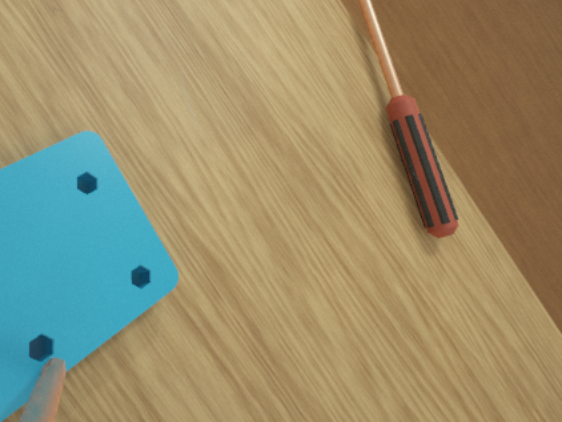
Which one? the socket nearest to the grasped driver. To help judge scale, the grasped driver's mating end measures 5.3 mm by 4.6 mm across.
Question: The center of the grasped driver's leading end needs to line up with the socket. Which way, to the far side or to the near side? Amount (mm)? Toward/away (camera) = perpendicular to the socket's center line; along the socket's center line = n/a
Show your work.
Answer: Tip at (55, 368), socket at (41, 348)
Gap along the axis ≈ 2.5 mm
Pushed straight in, it lands at (52, 368)
Its miss has a component of 13.3 px to the far side
Scale that way ≈ 4.37 px/mm
Offset = 13.3 / 4.37 = 3.0 mm
Answer: Near side, 3.0 mm
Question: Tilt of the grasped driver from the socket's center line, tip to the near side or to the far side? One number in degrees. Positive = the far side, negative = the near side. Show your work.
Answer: Tip at (55, 368)
30 mm back along its center line: (43, 403)
If it were straight, that would be at (100, 370)
The difference has a component of 50.6 px to the near side
At about 5.44 px/mm, that's 50.6 / 5.44 = 9.3 mm
Its tail end leans asin(9.3 / 30) = 18° that way, so its tip points to the far side
Answer: 18
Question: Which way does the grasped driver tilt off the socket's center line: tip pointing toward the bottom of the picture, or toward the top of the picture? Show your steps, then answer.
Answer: Tip at (55, 368)
30 mm back along its center line: (43, 403)
If it were straight, that would be at (100, 370)
The difference has a component of 32.5 px toward the bottom of the picture
At about 6.13 px/mm, that's 32.5 / 6.13 = 5.3 mm
Its tail end leans asin(5.3 / 30) = 10° that way, so its tip points toward the top of the picture
Answer: Up
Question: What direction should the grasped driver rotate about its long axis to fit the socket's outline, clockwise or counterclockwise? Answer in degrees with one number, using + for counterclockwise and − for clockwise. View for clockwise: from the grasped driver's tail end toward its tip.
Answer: -10
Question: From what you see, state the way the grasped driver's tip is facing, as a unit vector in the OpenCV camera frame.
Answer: [-0.26, 0.22, 0.94]
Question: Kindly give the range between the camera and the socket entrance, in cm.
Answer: 14.7 cm
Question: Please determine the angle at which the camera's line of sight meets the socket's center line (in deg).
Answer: 15 deg
